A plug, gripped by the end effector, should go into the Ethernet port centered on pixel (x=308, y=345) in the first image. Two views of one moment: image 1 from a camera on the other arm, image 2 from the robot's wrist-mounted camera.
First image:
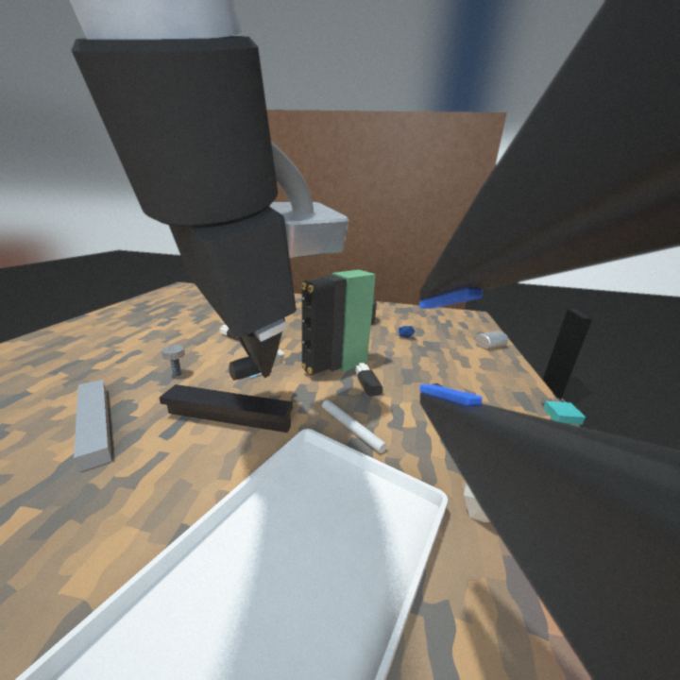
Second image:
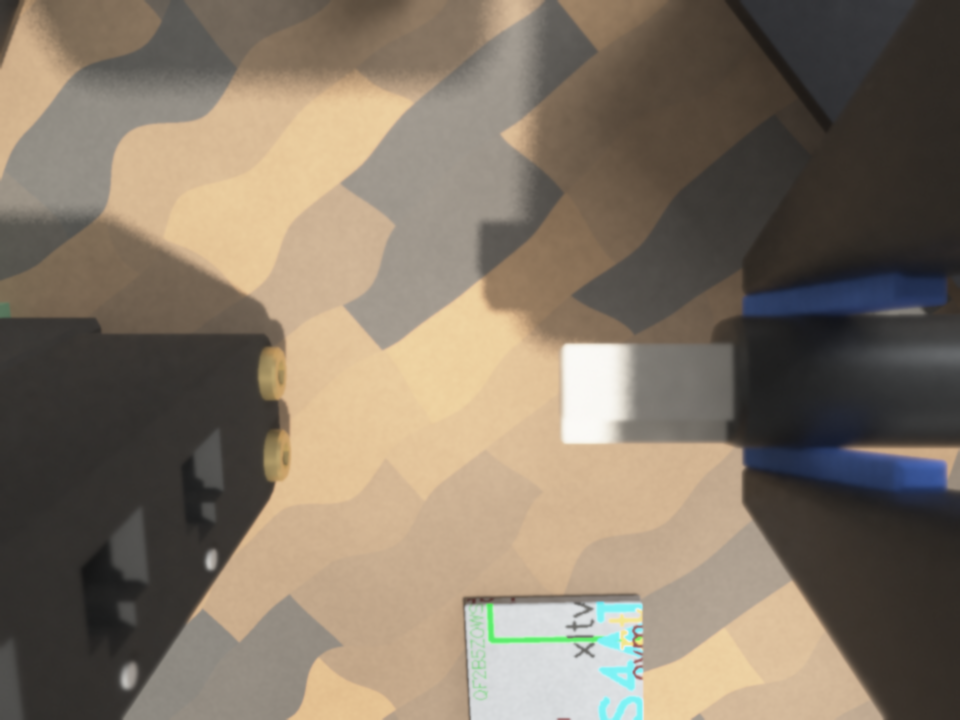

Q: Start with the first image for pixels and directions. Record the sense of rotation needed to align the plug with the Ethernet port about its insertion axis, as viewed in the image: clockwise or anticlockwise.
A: anticlockwise
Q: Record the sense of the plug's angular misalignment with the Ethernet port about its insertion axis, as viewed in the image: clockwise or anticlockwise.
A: clockwise
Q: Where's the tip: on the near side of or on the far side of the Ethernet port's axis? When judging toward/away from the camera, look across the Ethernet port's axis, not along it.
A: Near side
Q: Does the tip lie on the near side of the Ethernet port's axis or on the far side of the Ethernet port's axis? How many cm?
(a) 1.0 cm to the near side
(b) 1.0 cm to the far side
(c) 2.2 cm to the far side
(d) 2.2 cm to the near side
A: a
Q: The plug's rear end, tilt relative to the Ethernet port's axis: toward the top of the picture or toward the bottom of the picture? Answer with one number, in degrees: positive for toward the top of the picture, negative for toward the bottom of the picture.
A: 0
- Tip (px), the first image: (282, 356)
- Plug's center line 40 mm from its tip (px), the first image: (238, 369)
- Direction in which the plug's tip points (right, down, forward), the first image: [0.76, -0.23, 0.61]
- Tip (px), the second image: (560, 382)
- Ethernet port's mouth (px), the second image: (203, 479)
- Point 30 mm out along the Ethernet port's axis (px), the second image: (506, 481)
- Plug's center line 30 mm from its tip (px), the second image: (888, 381)
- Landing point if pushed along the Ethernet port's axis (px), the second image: (188, 380)
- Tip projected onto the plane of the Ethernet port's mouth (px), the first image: (315, 347)
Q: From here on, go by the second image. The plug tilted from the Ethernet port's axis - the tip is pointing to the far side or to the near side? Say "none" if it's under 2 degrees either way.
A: none
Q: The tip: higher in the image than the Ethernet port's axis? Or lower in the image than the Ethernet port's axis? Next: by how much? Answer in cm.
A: Higher, 1.0 cm
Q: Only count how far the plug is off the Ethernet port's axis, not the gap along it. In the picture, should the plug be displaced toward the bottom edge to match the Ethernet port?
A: Yes
